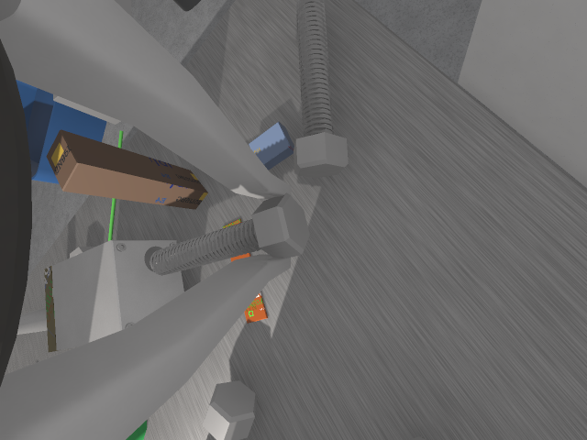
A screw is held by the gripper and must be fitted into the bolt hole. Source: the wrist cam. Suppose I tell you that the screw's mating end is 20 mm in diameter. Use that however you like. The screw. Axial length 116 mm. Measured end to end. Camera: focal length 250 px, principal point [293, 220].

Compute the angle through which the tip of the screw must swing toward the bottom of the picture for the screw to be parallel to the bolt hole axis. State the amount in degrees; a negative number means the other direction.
+1
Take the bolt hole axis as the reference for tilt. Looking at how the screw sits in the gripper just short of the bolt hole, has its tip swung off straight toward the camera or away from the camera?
Its tip has swung 2° away from the camera.
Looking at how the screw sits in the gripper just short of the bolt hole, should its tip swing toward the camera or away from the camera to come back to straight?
Its tip should swing 2° toward the camera.
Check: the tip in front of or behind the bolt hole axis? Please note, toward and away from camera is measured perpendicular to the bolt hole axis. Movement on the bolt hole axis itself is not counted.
in front
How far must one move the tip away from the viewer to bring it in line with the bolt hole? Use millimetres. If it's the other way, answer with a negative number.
+6
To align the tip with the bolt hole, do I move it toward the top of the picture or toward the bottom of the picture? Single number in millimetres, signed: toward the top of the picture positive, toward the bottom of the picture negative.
+3
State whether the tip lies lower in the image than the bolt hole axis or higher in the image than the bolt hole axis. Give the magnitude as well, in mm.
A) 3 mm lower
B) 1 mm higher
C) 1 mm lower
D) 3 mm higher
A
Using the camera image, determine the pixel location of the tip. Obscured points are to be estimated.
[161, 262]
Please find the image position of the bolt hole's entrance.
[157, 259]
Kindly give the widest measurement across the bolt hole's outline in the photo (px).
27
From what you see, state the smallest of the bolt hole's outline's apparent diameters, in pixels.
24
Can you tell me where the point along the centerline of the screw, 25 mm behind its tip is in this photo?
[184, 255]
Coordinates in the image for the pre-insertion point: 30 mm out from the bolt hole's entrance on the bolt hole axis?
[184, 250]
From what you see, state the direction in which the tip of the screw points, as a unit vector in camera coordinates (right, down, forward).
[-0.87, 0.26, 0.42]
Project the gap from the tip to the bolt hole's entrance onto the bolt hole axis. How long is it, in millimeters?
11 mm
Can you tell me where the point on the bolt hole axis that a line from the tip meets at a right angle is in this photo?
[166, 256]
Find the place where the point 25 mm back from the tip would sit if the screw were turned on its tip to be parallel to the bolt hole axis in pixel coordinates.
[185, 254]
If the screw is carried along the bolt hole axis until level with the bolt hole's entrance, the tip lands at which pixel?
[152, 265]
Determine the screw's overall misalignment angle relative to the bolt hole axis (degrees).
2
